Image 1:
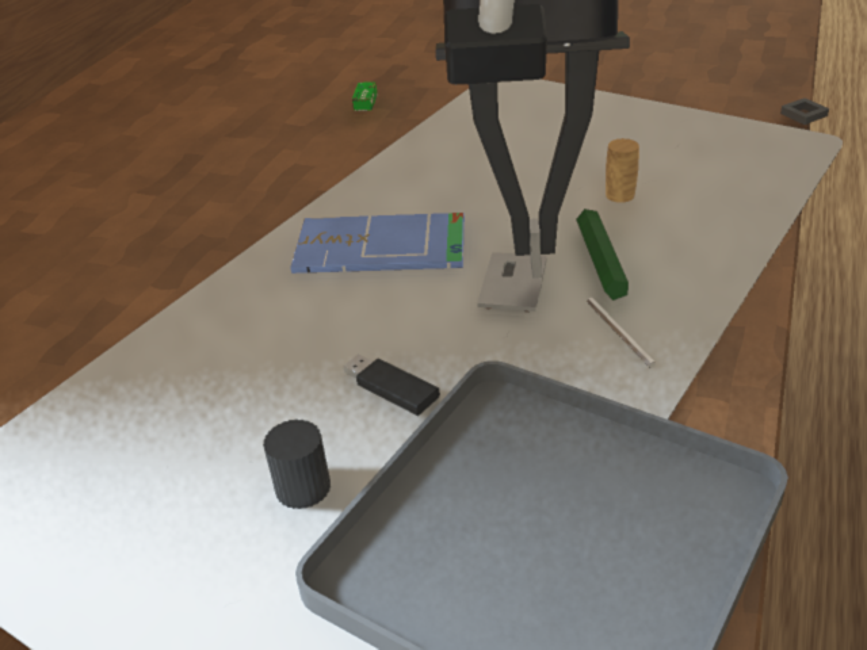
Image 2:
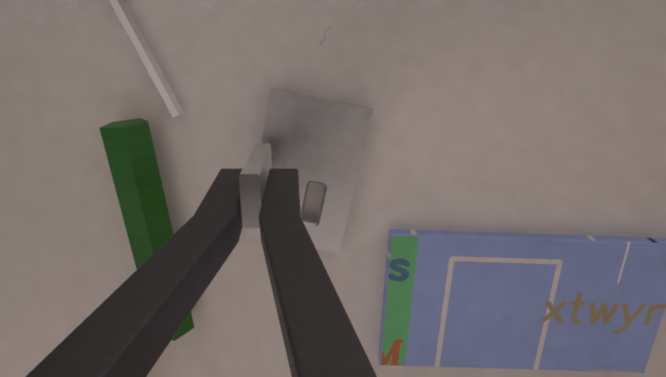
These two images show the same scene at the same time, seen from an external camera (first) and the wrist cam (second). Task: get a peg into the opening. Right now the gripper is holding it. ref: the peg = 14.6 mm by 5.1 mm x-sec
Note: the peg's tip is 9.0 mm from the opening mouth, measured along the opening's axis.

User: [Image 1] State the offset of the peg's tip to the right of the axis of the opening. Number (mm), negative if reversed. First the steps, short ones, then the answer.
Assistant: Leading end at (536, 270), opening at (508, 268)
Gap along the axis ≈ 9.0 mm
Pushed straight in, it lands at (536, 283)
Its miss has a component of 27.3 px right
Scale that way ≈ 1.72 px/mm
Offset = 27.3 / 1.72 = 15.9 mm
So: 15.9
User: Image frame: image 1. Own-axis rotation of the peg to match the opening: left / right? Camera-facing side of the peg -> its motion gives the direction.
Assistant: left
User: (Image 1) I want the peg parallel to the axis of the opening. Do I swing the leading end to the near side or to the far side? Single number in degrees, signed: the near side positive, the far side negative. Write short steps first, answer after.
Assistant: Leading end at (536, 270)
30 mm back along its center line: (534, 225)
If it were straight, that would be at (536, 225)
The difference has a component of 0.1 px to the far side
At about 0.97 px/mm, that's 0.1 / 0.97 = 0.1 mm
Its tail end leans asin(0.1 / 30) = 0° that way
So: 0
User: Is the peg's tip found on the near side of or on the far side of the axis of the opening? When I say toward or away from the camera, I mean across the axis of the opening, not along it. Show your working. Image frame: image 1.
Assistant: Image 1: leading end at (536, 270), opening at (508, 268)
Image 2: leading end at (263, 166), opening at (313, 204)
Let g be the gap along the axis, d the offset away from image 1's camera, and s the offset to the right in image 1
s ≈ 15.8 mm
In image 1 it looks -1.5 mm out along the axis: 0.82 g + 0.57 d - 0.01 s = -1.5
In image 2 it looks -10.1 mm out along the axis: 0.37 g + 0.93 d + 0.05 s = -10.1
Solving: g = 9.0 mm, d = -15.3 mm
So: near side
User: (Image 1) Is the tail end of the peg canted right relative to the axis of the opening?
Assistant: no
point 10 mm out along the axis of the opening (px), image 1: (508, 254)
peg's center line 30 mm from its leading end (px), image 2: (251, 201)
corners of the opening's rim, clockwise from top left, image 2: (309, 182), (325, 185), (316, 225), (301, 222)
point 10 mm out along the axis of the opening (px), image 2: (311, 215)
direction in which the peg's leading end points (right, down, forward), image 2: [-0.04, -0.34, 0.94]
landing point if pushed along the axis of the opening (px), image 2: (267, 158)
